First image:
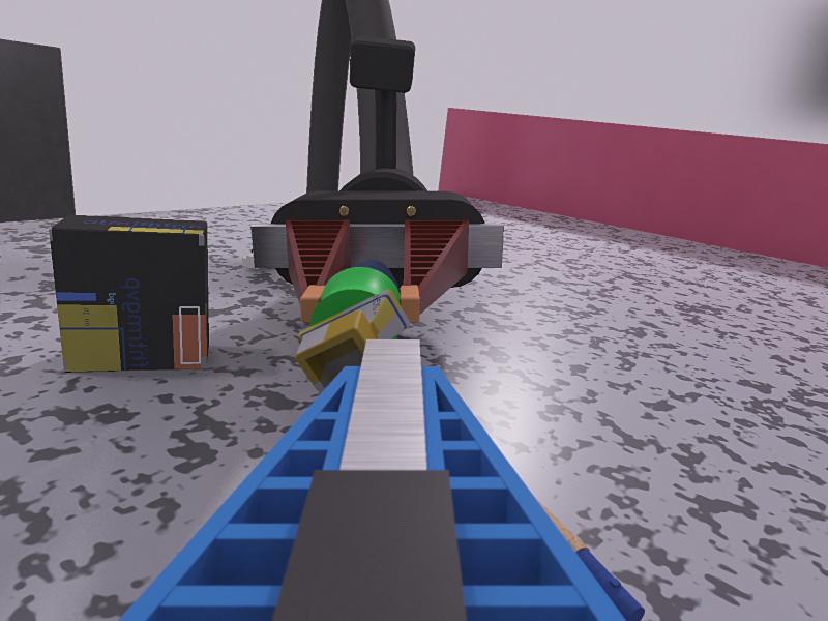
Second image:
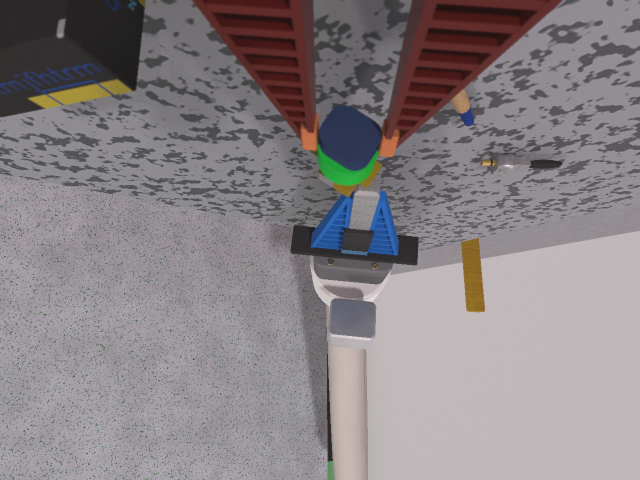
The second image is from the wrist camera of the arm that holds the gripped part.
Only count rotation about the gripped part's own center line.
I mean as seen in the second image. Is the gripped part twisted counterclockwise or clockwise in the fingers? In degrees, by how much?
28° clockwise
